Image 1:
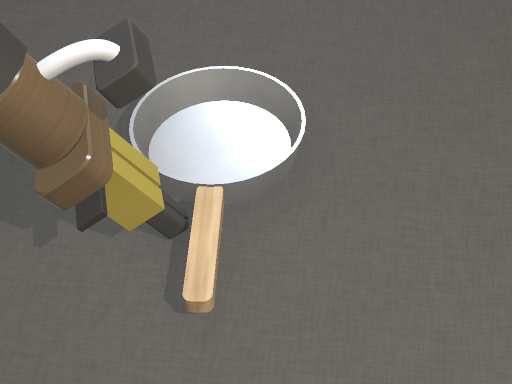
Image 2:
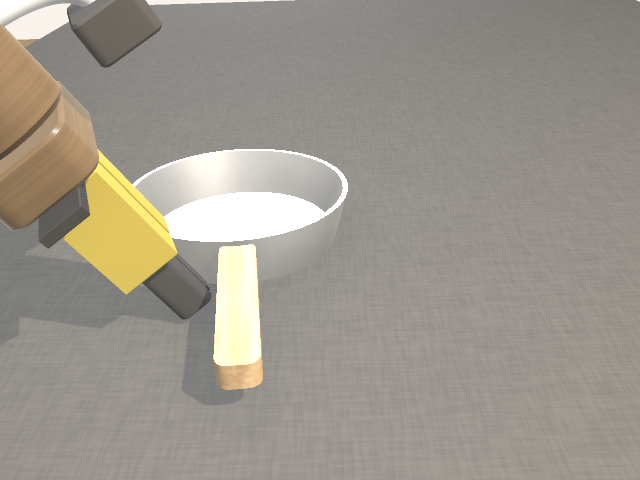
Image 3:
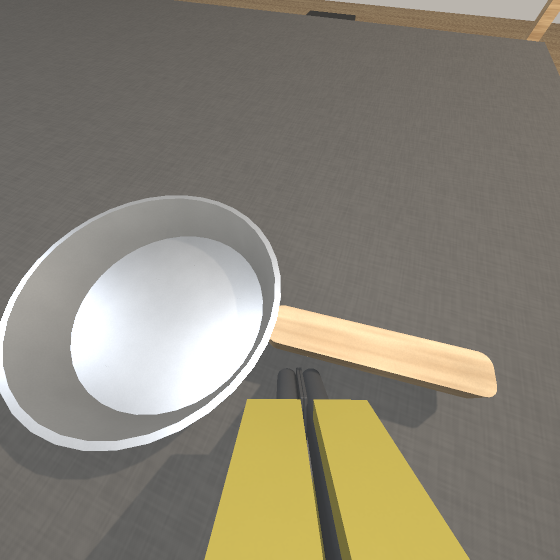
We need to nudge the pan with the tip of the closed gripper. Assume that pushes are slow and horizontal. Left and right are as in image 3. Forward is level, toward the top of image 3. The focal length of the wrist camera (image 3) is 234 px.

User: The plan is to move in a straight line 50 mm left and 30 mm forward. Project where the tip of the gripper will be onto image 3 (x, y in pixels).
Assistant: (219, 335)

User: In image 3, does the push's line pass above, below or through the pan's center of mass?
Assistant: Through it

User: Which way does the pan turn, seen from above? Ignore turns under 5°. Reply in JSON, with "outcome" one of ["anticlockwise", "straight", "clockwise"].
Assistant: {"outcome": "straight"}

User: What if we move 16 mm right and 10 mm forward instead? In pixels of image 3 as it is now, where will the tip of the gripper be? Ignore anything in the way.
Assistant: (325, 368)

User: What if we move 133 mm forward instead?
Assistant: (292, 216)

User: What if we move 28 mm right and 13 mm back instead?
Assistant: (350, 411)

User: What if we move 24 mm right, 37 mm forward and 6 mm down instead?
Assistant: (331, 327)

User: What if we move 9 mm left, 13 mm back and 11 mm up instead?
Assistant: (283, 412)

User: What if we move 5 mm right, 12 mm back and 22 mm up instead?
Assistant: (313, 411)

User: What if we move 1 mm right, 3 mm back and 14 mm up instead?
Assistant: (303, 389)
